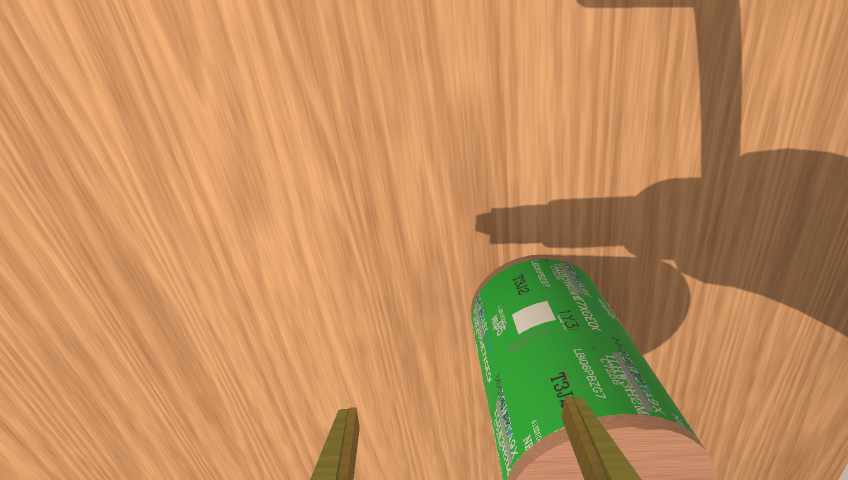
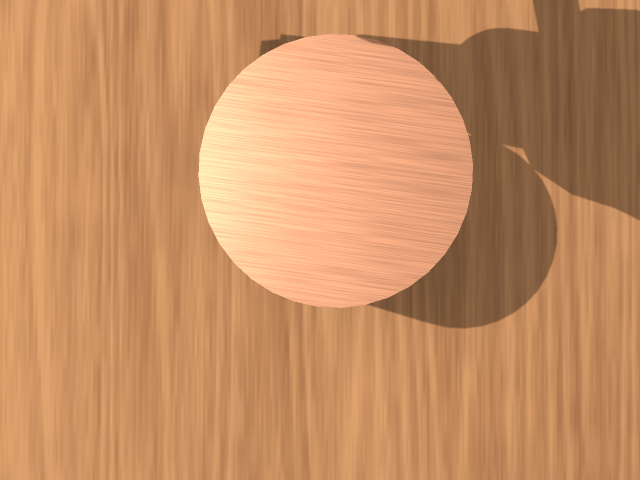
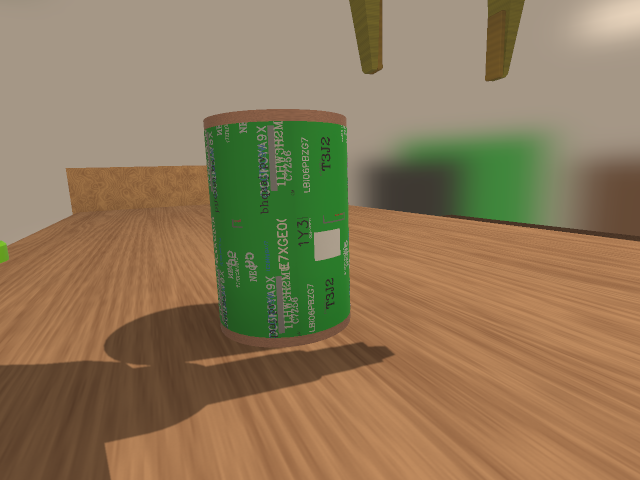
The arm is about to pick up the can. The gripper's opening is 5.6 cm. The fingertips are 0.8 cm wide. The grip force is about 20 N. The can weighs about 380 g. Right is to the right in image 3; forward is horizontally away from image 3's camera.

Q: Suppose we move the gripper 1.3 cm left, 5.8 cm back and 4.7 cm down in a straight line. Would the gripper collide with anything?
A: No
